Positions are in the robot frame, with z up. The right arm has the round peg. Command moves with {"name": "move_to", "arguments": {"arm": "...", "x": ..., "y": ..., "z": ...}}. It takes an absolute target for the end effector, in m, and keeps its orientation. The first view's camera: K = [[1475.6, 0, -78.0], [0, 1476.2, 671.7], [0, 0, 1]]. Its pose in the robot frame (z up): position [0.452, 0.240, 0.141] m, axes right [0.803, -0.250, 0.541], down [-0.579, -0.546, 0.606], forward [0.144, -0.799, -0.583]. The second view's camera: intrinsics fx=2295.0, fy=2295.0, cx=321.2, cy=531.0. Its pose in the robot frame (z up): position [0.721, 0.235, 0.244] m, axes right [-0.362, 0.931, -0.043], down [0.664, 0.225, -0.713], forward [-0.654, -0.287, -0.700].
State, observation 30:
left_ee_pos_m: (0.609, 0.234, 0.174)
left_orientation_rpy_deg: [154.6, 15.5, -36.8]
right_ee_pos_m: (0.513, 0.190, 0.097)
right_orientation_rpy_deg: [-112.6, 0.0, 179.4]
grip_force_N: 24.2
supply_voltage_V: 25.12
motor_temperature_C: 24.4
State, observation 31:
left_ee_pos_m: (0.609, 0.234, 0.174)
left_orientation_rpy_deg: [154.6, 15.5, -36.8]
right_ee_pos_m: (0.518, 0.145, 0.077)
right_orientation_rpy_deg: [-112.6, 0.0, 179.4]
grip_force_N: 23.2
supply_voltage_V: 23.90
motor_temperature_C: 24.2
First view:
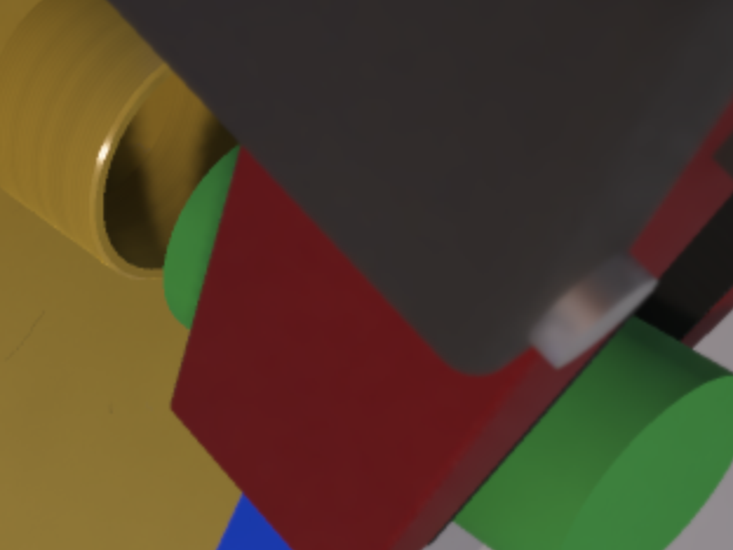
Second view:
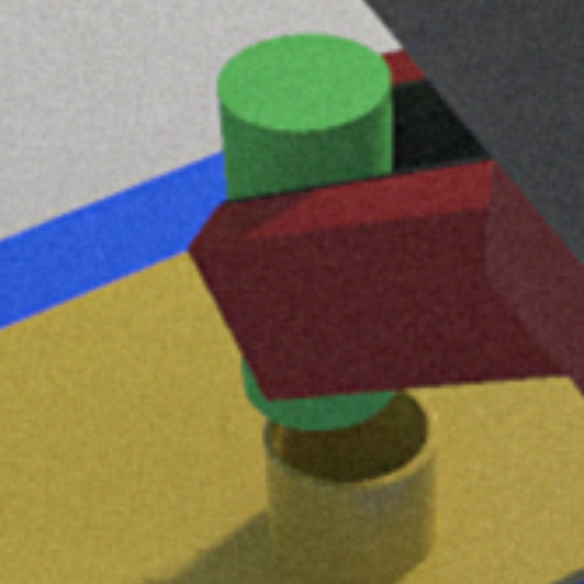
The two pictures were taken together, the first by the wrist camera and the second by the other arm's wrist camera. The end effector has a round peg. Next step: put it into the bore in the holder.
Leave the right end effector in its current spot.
{"name": "move_to", "arguments": {"arm": "right", "x": 0.518, "y": 0.145, "z": 0.077}}
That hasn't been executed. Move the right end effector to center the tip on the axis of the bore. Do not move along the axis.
{"name": "move_to", "arguments": {"arm": "right", "x": 0.518, "y": 0.149, "z": 0.077}}
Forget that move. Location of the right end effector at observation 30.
(0.513, 0.190, 0.097)
